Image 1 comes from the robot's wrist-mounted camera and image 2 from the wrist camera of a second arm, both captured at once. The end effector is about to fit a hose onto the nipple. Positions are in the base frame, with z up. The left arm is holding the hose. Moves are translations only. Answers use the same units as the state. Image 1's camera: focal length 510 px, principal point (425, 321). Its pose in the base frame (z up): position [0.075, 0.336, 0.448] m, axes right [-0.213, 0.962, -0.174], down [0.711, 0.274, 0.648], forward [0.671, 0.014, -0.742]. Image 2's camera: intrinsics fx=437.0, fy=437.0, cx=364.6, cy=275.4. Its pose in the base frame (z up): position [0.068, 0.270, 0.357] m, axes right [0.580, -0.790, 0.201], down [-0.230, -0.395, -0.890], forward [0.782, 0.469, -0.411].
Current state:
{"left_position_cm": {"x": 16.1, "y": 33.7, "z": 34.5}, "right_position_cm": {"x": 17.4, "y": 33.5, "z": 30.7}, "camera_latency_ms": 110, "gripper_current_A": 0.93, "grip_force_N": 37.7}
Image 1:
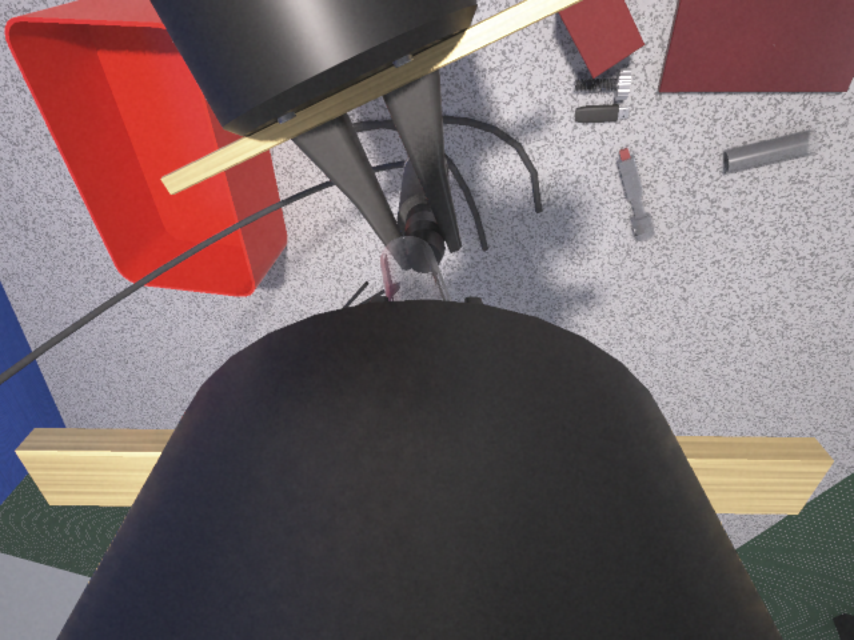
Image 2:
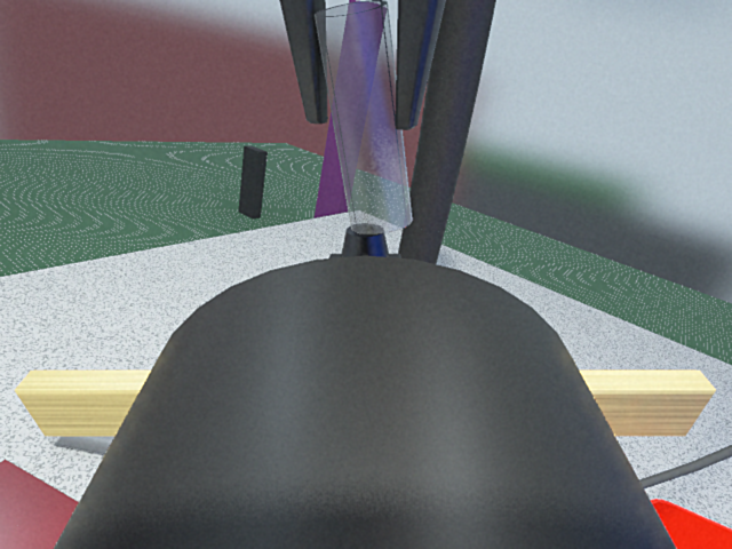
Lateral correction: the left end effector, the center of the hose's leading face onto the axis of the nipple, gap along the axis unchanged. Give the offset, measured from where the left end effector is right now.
{"x": -0.1, "y": 0.5, "z": -0.1}

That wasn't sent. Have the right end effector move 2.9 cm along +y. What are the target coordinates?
{"x": 17.4, "y": 36.4, "z": 30.7}
